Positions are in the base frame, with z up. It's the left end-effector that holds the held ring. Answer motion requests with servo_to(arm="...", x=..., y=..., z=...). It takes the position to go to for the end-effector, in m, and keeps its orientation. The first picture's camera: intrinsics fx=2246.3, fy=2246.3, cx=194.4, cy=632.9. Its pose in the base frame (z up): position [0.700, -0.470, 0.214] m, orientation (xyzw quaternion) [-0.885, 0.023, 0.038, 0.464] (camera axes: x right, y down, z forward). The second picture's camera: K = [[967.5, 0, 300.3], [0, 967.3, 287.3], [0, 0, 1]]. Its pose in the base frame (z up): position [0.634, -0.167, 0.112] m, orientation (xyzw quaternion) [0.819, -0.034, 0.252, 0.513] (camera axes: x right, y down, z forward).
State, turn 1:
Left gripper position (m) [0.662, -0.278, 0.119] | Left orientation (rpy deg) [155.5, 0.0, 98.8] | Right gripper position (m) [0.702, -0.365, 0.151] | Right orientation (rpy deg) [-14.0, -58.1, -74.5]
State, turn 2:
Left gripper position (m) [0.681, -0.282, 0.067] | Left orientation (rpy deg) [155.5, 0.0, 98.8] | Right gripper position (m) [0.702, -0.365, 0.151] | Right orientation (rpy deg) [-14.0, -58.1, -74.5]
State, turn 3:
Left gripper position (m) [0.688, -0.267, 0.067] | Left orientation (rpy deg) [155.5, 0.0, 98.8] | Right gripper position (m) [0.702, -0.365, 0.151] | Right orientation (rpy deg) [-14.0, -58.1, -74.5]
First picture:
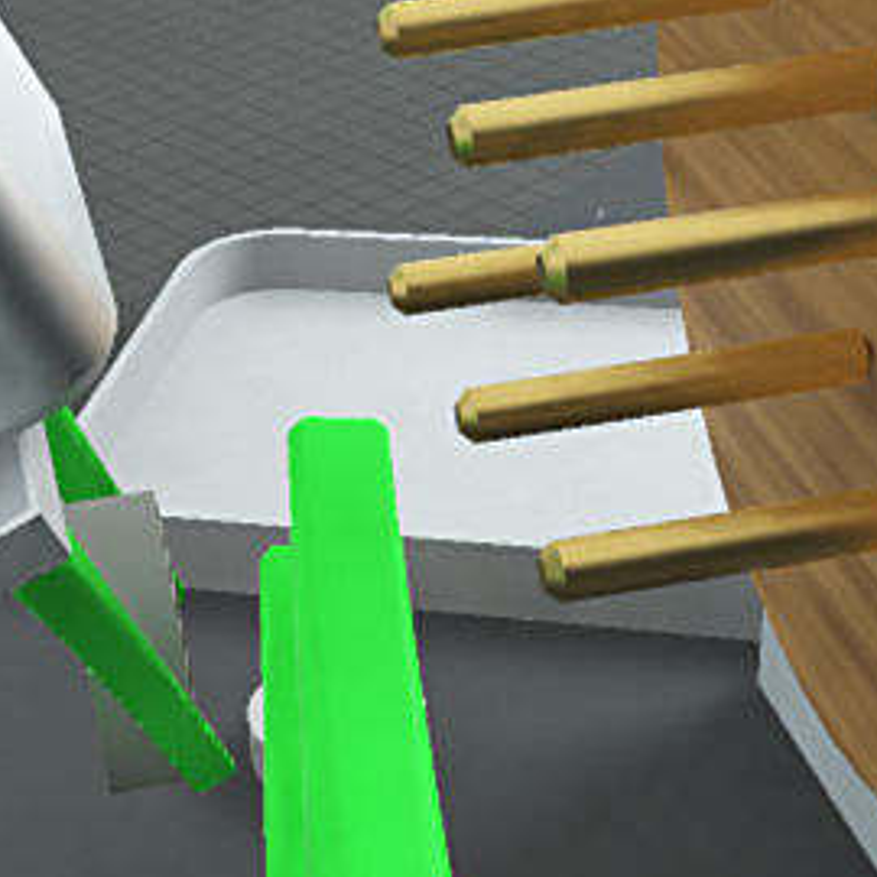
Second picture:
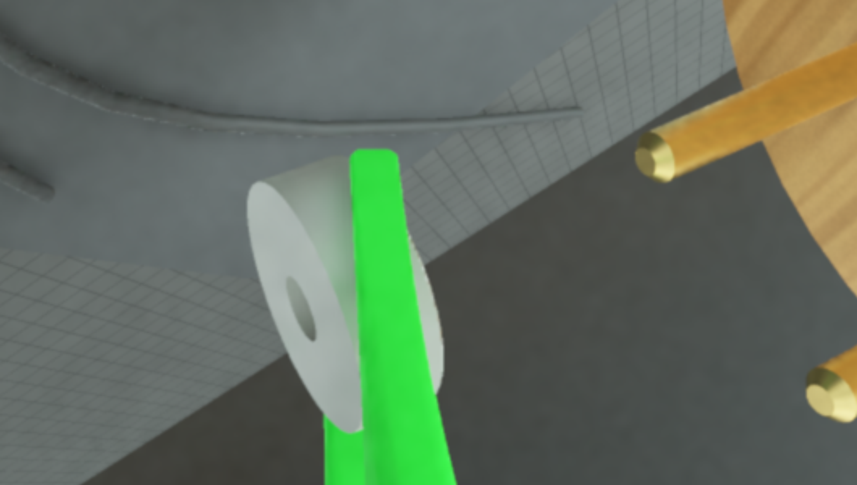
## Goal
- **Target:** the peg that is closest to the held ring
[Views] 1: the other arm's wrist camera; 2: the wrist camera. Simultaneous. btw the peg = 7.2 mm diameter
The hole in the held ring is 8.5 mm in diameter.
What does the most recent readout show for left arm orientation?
[155.5, 0.0, 98.8]
